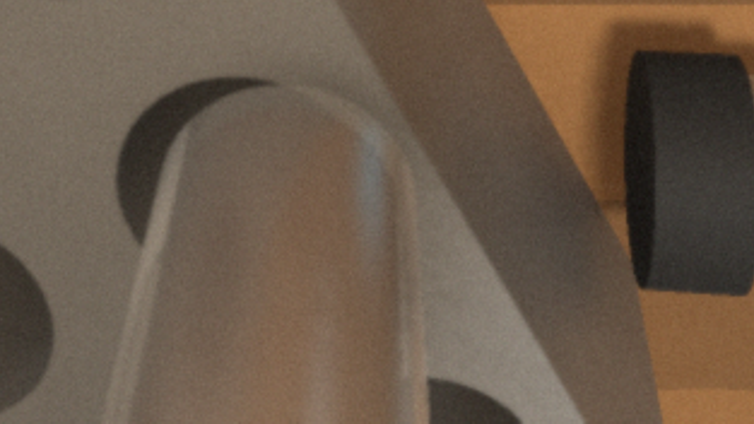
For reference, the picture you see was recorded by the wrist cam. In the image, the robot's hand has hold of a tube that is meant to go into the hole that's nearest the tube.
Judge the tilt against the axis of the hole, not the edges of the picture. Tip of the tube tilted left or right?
Left
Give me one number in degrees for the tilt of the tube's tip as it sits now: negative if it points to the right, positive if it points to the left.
+3.1°
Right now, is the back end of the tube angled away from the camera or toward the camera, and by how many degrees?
Toward the camera, 1.6 degrees
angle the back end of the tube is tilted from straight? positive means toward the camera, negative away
+1.6°
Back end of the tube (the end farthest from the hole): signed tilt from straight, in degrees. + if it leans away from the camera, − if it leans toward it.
-1.6°
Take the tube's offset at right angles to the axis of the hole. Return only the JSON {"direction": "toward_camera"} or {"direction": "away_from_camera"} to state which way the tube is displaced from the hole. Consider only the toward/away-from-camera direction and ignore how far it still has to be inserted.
{"direction": "toward_camera"}
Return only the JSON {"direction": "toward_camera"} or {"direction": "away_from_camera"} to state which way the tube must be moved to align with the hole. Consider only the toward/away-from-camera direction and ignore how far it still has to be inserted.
{"direction": "away_from_camera"}
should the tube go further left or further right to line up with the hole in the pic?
further left
